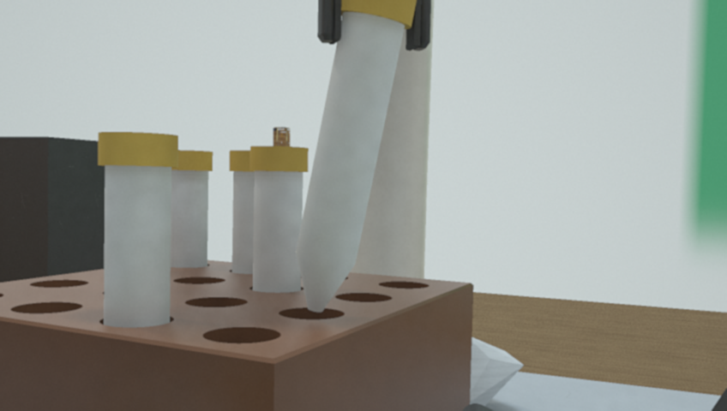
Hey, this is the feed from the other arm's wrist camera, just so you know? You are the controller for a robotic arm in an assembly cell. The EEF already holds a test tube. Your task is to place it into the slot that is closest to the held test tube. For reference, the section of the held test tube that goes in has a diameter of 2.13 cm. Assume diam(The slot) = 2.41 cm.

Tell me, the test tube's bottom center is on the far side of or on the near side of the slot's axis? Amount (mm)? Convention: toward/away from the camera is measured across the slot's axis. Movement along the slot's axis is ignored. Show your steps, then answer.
Bottom at (315, 309), slot at (311, 313)
Gap along the axis ≈ 2.8 mm
Pushed straight in, it lands at (315, 317)
Its miss has a component of 4.2 px to the near side
Scale that way ≈ 0.52 px/mm
Offset = 4.2 / 0.52 = 8.1 mm
So: Near side, 8.1 mm
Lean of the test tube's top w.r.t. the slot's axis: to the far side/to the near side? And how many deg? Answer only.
Near side, 5°
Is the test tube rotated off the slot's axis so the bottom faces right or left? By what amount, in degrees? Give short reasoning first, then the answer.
Bottom at (315, 309)
50 mm back along its center line: (343, 171)
If it were straight, that would be at (318, 168)
The difference has a component of 24.8 px right
At about 2.87 px/mm, that's 24.8 / 2.87 = 8.6 mm
Its top leans asin(8.6 / 50) = 10° that way, so its bottom points left
So: Left, 10°
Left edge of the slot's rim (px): (278, 312)
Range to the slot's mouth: 26.8 cm
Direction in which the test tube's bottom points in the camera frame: [-0.20, 0.97, 0.12]
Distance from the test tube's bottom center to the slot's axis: 8.1 mm
